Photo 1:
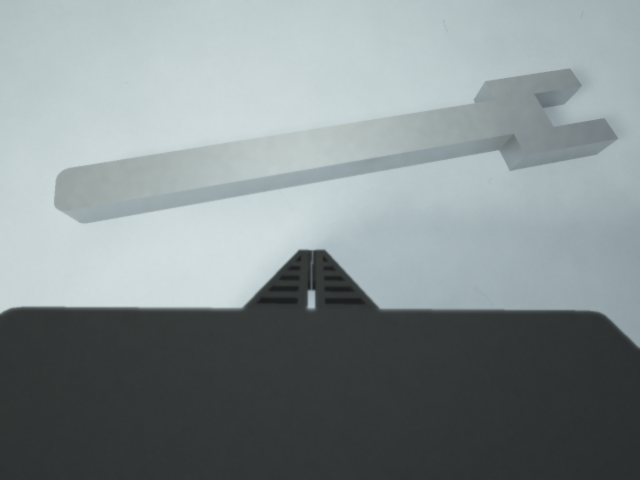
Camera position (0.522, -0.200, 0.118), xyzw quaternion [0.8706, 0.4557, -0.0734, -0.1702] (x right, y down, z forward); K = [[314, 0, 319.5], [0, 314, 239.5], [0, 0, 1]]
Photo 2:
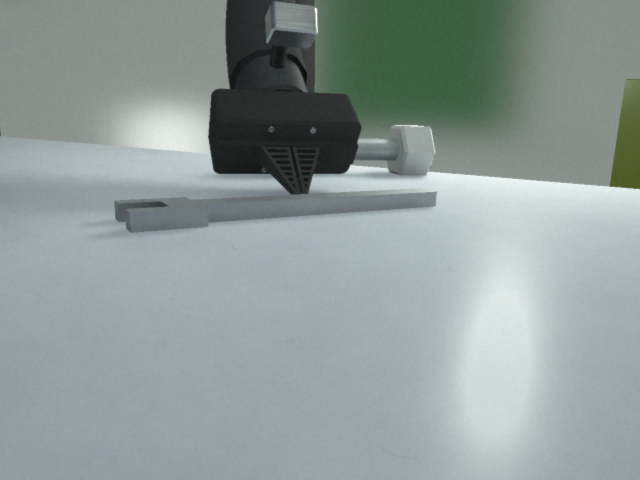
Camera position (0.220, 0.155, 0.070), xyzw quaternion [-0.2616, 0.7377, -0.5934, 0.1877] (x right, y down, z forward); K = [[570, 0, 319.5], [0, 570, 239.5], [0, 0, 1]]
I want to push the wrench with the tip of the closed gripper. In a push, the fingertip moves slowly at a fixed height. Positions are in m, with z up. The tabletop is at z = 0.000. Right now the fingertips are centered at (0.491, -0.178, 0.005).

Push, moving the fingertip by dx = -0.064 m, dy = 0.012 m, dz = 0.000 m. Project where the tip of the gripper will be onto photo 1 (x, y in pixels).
(253, 127)

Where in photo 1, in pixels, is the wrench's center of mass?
(370, 146)

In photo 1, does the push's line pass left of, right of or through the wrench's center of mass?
Left of it

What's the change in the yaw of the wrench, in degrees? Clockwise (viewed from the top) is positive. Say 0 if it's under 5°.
16
